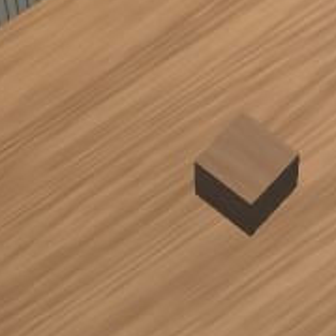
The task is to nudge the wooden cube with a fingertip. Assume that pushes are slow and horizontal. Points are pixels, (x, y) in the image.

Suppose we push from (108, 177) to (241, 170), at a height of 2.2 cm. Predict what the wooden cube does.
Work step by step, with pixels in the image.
In the image, it goes mostly right.
The center of mass is at (246, 173).
The push's line passes through the center of mass.
Pushing right, through the center of mass, slides it with almost no turn.
Answer: It slides along with almost no turn.
